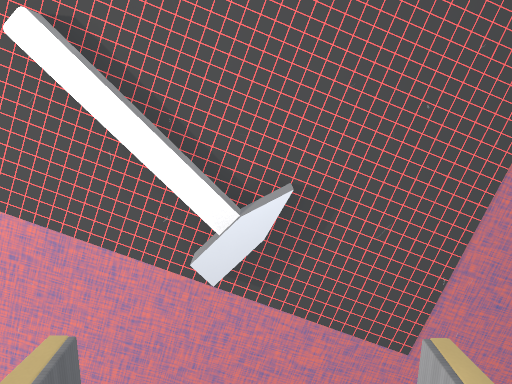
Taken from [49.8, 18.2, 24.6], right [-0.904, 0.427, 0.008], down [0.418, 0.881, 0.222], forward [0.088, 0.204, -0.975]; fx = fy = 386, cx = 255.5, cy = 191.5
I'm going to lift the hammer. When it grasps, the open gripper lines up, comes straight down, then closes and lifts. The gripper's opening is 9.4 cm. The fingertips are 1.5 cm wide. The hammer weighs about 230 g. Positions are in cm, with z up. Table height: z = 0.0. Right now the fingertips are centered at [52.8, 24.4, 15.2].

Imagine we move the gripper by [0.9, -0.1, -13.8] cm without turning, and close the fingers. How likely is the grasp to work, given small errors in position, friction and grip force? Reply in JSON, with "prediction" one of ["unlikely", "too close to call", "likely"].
{"prediction": "likely"}

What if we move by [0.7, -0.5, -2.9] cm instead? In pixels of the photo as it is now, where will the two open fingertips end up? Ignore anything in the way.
[90, 302] and [359, 304]
